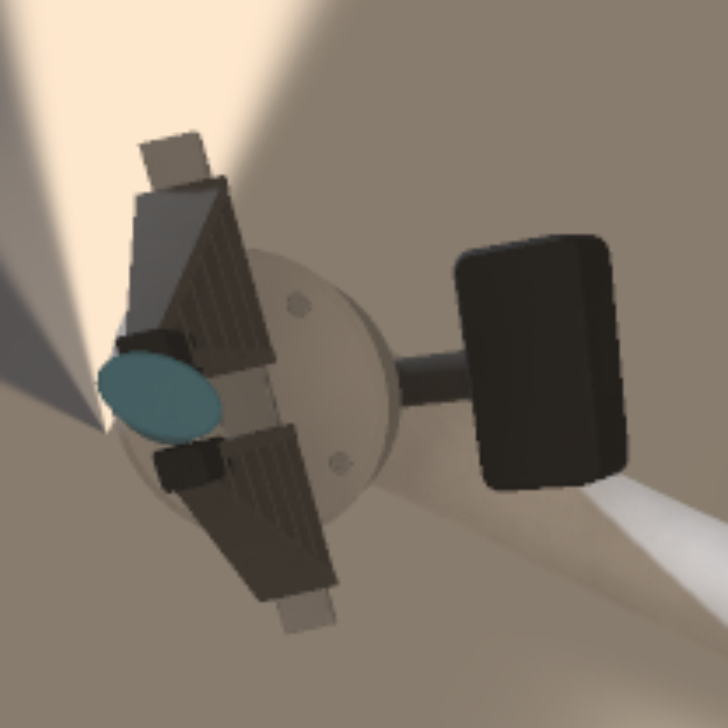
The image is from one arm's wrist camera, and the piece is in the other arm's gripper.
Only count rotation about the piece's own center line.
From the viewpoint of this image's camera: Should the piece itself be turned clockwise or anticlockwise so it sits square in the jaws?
Anticlockwise
